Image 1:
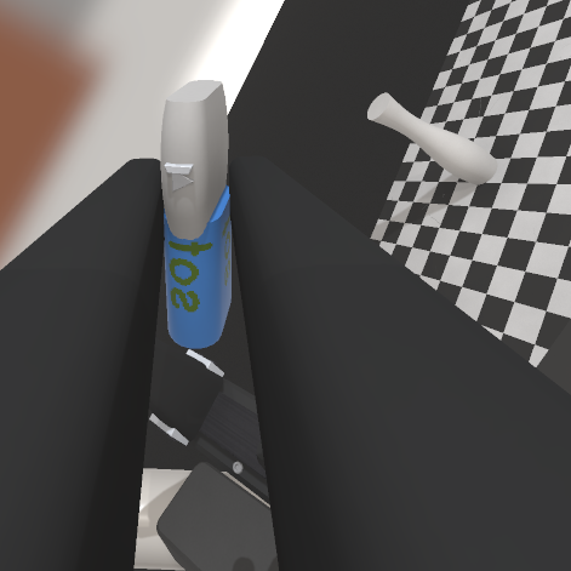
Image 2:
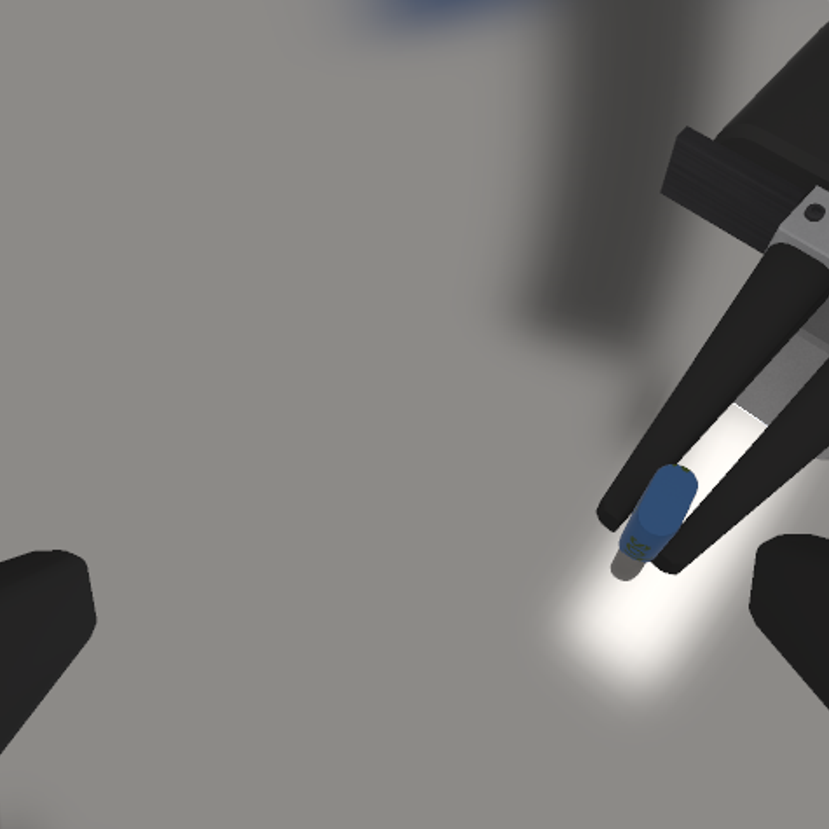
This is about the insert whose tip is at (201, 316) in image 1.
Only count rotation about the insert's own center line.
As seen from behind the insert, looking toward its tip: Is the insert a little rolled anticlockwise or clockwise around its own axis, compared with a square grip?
Clockwise

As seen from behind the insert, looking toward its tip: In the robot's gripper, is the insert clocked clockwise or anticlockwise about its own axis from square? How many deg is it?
Clockwise, 14°

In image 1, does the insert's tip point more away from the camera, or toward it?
Away
